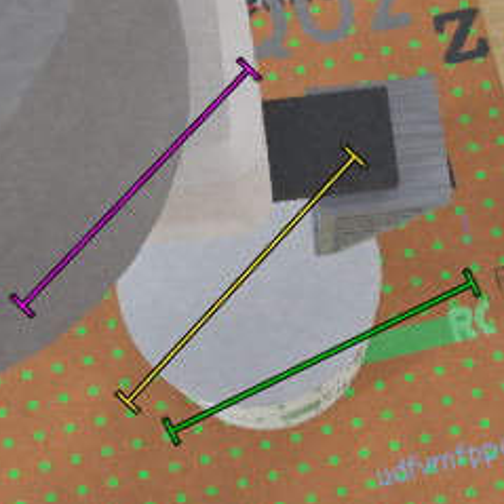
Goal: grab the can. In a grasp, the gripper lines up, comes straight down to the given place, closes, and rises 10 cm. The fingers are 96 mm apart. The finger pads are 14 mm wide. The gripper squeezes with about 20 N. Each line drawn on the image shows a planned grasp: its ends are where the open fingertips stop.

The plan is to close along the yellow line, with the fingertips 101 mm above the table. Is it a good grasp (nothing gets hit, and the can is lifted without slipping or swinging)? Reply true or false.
true
